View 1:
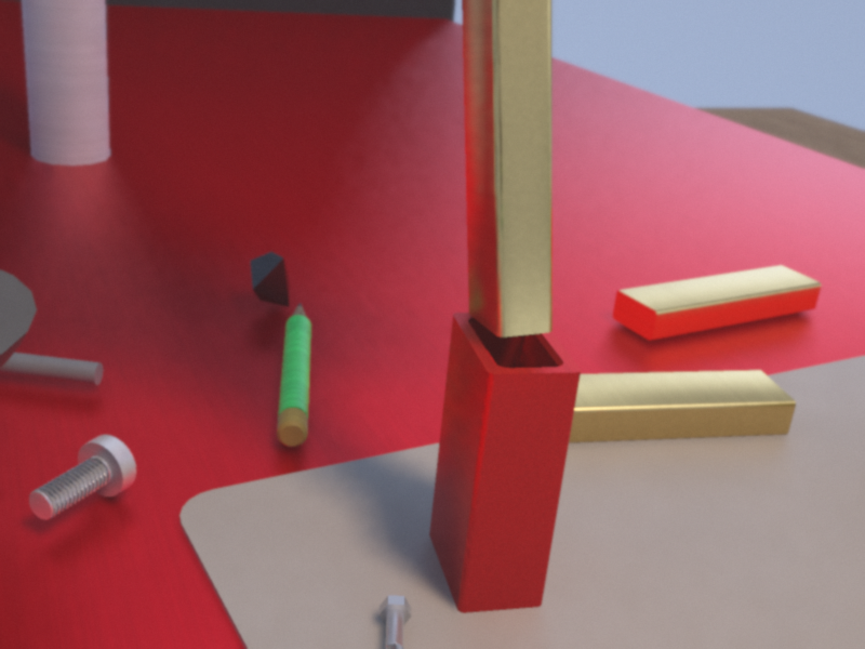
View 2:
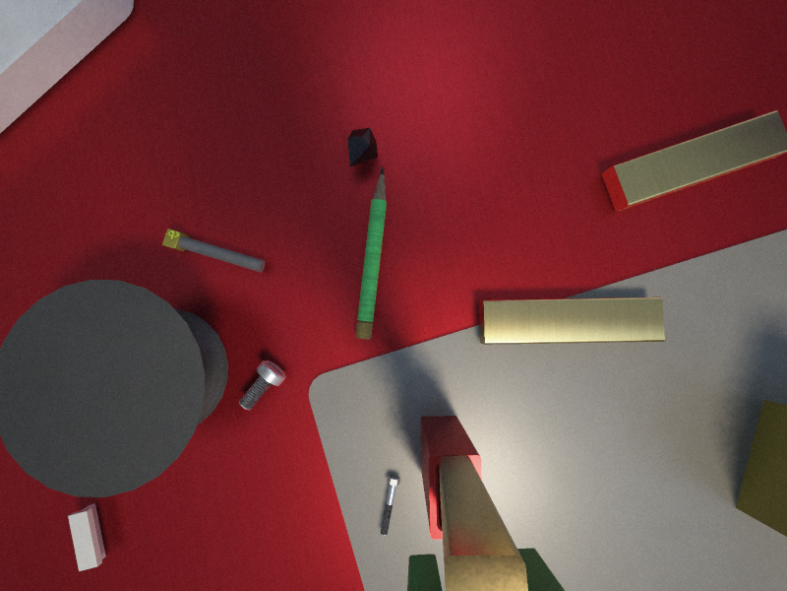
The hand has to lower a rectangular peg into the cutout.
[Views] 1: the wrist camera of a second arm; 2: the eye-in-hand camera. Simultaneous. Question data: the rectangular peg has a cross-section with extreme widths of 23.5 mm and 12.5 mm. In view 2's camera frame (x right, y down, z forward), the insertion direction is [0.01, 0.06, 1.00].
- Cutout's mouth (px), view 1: [514, 340]
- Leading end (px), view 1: [509, 321]
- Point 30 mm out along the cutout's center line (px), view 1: [531, 210]
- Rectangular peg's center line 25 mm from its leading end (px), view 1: [507, 210]
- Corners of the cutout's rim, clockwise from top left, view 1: [470, 318], [526, 318], [561, 364], [500, 366]
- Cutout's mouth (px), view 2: [455, 496]
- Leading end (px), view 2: [456, 488]
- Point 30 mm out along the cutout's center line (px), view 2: [469, 541]
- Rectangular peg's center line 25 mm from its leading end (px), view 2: [460, 507]
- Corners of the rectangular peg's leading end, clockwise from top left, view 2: [438, 456], [470, 455], [475, 522], [441, 522]
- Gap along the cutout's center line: 3 mm
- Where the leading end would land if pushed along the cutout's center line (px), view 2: [455, 485]
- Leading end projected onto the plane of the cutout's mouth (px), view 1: [507, 332]
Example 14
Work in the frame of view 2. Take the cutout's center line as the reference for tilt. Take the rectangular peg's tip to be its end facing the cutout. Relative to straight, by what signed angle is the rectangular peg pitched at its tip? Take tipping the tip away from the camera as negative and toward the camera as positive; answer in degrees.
-11°
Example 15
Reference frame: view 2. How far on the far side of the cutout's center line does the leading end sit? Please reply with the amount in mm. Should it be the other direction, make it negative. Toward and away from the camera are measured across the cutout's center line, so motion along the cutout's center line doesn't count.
-4
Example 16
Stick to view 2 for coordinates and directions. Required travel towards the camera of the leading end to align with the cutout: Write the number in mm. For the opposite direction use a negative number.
-4
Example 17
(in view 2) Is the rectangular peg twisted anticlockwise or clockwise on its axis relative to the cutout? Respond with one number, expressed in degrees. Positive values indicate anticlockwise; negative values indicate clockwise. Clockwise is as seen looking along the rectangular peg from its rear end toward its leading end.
1
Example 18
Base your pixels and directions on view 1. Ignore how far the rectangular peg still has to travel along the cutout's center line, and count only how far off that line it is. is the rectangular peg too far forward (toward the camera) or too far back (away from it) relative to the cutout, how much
too far back, 4 mm
